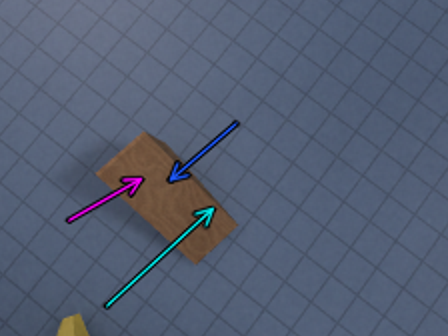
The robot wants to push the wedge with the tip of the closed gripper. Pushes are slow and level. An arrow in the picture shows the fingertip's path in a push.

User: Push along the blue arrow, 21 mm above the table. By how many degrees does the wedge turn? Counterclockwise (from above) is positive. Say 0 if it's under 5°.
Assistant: 0
